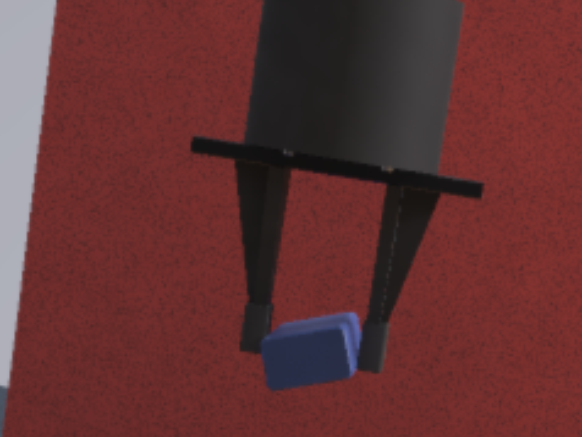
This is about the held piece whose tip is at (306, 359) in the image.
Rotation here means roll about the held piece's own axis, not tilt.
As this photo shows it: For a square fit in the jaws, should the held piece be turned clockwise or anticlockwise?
Clockwise
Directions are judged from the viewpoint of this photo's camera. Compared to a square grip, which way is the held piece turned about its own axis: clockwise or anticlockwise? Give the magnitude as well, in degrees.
Anticlockwise, 19°
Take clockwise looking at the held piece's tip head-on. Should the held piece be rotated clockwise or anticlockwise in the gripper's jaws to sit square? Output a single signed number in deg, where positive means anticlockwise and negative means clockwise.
-19
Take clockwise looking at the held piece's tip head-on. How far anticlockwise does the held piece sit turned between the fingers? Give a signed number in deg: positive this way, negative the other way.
19
